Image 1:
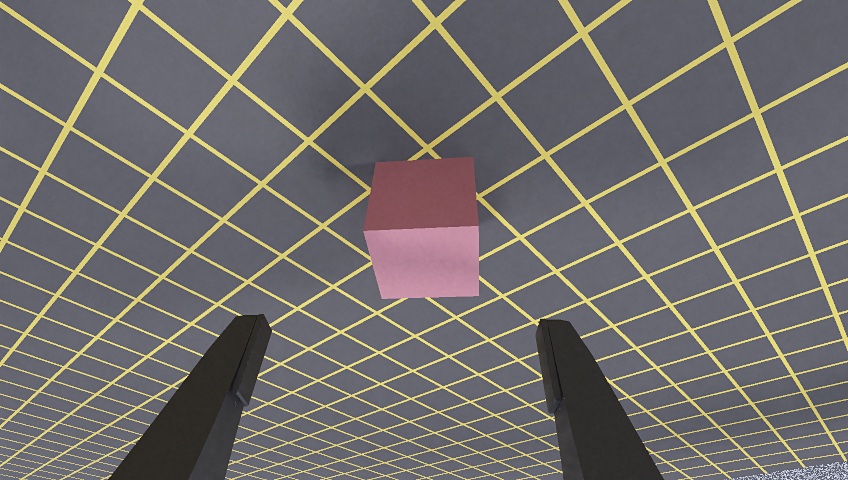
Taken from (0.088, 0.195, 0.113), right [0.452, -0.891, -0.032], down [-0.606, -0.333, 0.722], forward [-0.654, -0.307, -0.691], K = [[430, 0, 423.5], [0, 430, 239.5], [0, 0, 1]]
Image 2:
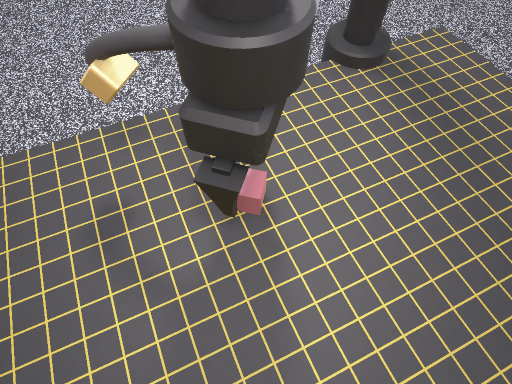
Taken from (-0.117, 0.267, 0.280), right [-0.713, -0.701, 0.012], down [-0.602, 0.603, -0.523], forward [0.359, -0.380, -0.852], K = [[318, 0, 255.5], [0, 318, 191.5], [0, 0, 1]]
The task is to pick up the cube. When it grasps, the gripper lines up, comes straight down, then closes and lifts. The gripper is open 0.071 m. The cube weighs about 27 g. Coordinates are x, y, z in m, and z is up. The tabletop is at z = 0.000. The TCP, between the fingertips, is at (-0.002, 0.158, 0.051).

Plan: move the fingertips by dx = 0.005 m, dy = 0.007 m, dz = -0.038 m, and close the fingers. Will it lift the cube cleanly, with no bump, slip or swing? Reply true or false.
true

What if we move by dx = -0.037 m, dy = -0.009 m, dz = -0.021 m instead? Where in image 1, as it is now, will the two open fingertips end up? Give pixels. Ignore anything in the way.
(286, 328) and (483, 331)
